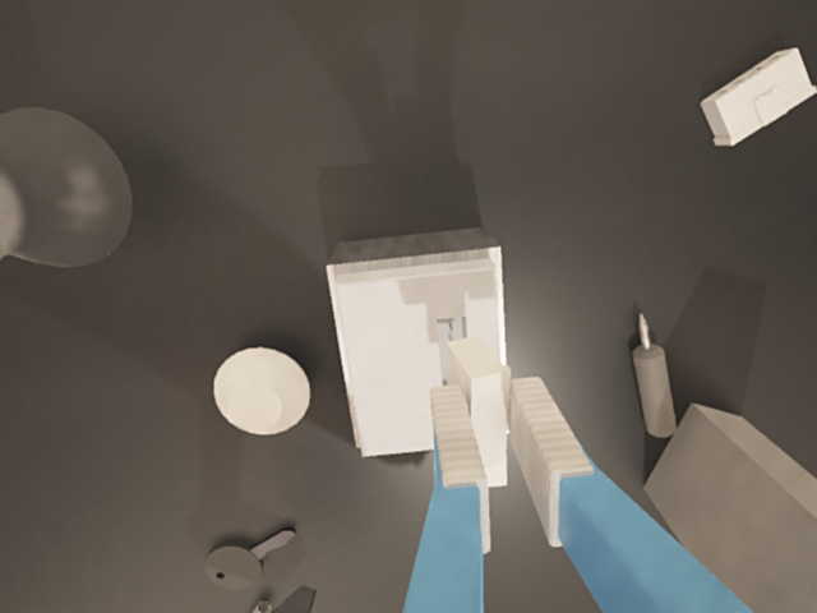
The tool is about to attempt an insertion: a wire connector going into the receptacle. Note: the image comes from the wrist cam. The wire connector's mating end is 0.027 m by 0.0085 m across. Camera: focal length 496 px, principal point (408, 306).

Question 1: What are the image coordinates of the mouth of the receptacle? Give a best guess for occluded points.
(454, 360)

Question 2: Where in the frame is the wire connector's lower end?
(462, 382)

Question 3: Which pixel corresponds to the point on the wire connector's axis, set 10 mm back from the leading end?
(479, 407)

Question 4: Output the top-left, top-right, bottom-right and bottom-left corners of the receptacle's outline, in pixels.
(436, 319), (466, 316), (471, 398), (443, 401)

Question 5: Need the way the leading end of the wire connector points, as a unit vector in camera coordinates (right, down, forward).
[-0.29, -0.48, 0.83]

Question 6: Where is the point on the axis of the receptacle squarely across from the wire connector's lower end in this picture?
(464, 399)

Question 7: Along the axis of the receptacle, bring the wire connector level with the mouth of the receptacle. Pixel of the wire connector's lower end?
(453, 344)

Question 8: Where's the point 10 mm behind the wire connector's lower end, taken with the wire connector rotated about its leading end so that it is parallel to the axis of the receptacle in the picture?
(468, 402)

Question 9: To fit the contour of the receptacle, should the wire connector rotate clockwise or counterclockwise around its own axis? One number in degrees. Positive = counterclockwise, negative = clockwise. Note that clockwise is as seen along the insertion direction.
1

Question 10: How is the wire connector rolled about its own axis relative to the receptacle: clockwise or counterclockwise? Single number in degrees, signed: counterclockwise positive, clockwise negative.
-1

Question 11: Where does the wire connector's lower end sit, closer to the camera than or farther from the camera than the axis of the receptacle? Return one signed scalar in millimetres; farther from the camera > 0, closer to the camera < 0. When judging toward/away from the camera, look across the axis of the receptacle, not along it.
-5

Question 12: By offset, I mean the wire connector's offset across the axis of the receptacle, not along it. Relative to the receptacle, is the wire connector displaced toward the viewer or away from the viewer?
Toward the viewer

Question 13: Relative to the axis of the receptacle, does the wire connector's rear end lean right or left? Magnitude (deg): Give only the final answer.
13° right

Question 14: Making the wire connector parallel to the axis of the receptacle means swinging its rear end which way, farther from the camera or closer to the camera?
Closer

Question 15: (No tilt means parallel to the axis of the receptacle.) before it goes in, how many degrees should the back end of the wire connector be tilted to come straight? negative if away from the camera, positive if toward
+14°

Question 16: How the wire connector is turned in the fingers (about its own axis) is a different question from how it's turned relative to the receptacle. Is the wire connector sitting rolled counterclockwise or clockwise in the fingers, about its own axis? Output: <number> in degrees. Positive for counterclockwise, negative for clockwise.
-1
